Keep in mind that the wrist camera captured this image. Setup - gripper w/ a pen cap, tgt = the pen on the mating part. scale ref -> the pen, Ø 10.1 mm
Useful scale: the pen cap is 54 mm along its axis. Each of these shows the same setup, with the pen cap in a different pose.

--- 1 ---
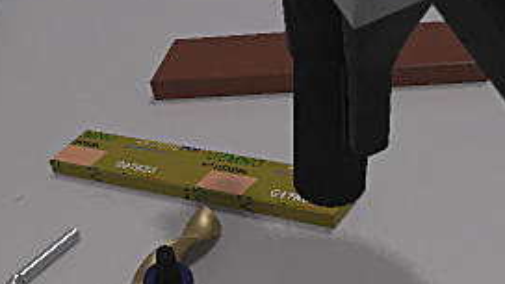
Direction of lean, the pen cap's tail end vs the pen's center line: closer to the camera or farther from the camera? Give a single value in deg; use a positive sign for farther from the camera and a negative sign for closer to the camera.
+10
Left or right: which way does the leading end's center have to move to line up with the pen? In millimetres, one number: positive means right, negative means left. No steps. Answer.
-28.5
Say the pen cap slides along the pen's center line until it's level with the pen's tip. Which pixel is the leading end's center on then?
(327, 196)
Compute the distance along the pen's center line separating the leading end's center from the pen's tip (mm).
3.4 mm

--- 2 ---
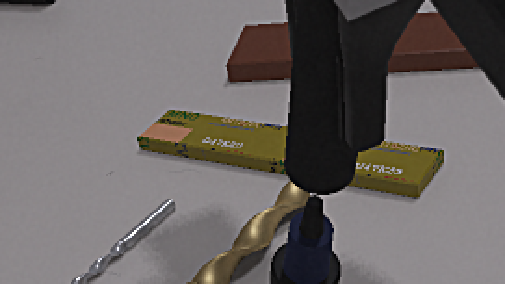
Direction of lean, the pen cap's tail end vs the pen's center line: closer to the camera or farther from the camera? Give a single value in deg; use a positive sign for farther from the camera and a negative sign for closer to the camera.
0
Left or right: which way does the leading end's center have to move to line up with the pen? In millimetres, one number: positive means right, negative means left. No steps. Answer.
+0.1
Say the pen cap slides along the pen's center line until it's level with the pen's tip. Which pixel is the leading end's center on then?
(315, 200)
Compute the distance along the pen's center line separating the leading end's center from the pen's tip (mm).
9.1 mm

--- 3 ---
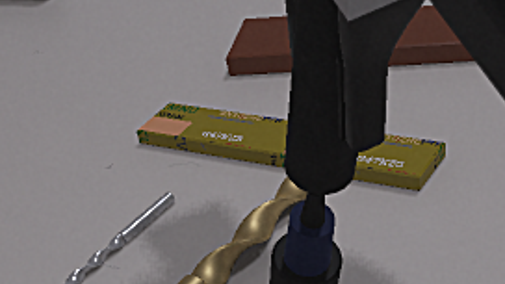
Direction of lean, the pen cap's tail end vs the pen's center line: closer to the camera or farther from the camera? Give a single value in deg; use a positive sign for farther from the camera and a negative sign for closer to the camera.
0
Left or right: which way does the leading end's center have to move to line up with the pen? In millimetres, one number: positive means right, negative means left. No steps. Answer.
0.0
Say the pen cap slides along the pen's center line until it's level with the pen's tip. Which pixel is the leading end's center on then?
(316, 190)
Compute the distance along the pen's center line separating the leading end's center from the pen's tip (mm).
6.1 mm

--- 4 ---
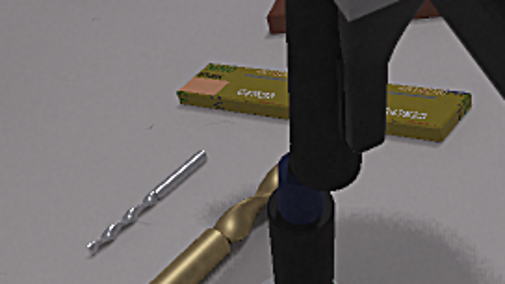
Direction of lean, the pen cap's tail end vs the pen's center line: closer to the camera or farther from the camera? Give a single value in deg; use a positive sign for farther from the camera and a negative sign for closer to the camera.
-2
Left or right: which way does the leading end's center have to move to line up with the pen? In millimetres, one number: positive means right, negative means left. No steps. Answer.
-5.2
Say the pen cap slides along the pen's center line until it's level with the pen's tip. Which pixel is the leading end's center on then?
(325, 188)
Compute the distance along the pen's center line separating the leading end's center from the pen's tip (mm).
7.3 mm

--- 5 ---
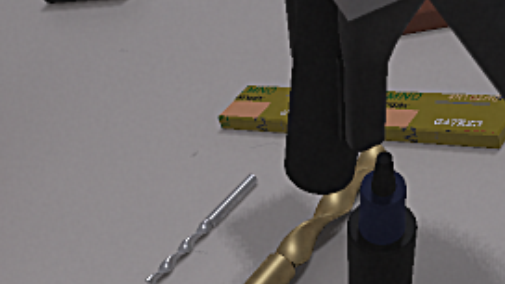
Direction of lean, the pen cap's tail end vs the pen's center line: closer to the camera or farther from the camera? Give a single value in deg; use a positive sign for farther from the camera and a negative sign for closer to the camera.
+2
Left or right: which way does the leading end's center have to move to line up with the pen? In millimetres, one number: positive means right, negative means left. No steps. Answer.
+12.2
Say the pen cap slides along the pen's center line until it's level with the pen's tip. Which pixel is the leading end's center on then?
(320, 184)
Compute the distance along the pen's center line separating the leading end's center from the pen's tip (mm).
4.7 mm

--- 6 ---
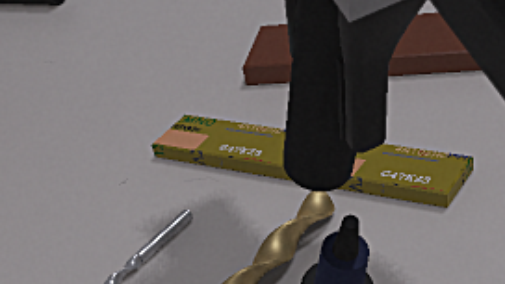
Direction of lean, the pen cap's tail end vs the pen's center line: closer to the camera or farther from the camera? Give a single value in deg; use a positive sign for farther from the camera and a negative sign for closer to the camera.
-2
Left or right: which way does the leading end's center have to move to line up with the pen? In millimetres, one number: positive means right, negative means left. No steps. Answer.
+7.5
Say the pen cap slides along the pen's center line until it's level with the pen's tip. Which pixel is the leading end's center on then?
(317, 165)
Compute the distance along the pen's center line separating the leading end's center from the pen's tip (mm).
0.4 mm
